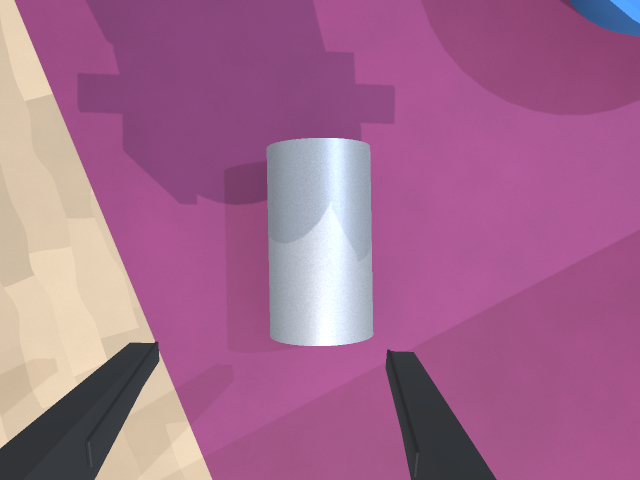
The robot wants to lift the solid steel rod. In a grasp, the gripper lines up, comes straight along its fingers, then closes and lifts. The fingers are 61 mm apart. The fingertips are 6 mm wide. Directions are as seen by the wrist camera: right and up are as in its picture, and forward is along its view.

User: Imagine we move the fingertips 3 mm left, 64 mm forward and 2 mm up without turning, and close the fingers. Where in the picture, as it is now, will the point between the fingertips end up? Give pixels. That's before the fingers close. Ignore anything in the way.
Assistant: (280, 310)

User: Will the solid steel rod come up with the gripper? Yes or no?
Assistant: No

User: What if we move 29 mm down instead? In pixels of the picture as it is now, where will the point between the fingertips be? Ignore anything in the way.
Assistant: (272, 462)

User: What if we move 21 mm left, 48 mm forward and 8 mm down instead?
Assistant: (228, 345)

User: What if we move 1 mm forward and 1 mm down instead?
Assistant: (273, 359)

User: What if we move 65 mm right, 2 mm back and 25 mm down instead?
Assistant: (516, 450)

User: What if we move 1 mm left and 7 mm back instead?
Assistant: (267, 361)

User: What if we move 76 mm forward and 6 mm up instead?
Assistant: (290, 298)

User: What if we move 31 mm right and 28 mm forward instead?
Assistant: (376, 333)
